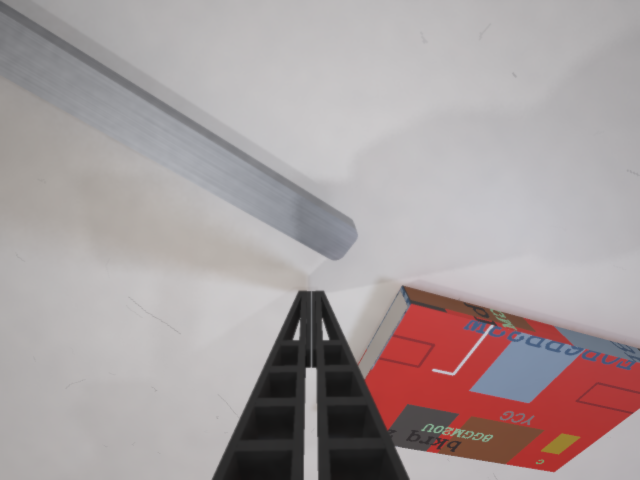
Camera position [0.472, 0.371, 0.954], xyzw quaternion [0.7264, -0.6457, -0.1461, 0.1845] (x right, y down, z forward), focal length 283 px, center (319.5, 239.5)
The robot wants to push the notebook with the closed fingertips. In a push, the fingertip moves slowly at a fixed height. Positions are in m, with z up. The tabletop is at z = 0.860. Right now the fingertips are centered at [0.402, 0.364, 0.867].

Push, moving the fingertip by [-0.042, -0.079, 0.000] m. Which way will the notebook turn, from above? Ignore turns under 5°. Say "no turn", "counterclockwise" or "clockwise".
no turn

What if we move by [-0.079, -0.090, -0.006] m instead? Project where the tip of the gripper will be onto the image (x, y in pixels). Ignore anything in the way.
[456, 417]

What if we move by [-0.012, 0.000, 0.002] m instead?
[307, 325]

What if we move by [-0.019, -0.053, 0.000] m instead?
[428, 343]

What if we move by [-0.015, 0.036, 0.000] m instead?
[218, 320]
